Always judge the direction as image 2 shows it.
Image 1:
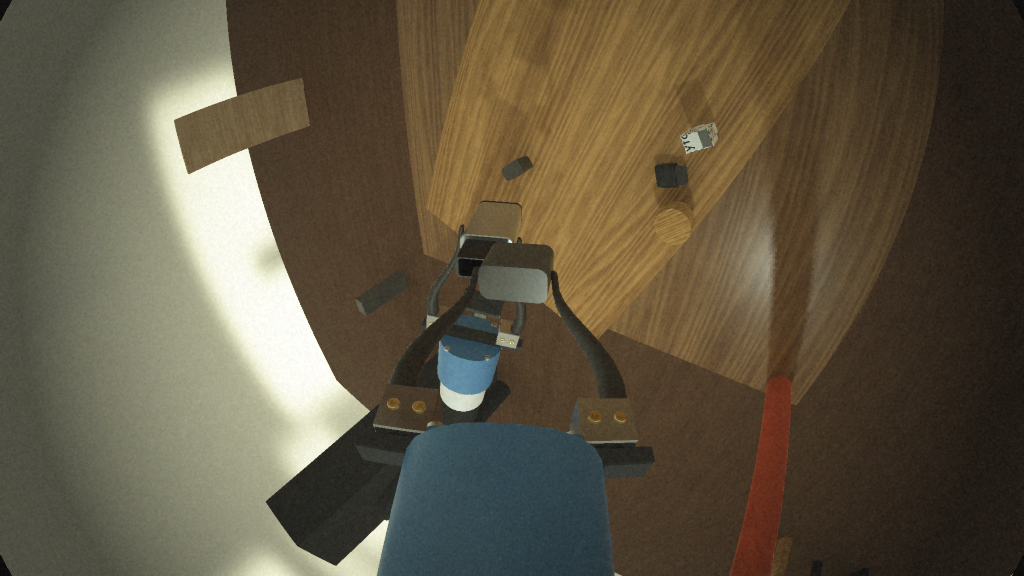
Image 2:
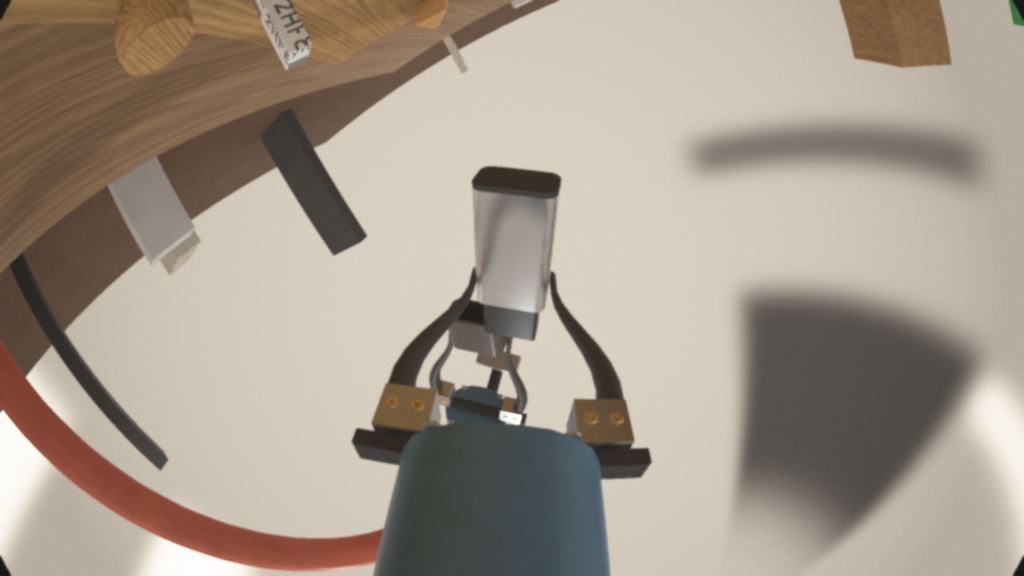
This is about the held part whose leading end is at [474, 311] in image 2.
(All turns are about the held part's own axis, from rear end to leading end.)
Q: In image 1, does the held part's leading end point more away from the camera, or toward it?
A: away
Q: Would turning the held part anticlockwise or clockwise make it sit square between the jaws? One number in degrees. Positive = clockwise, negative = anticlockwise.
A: -5
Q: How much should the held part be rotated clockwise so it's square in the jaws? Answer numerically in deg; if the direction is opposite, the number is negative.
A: -5
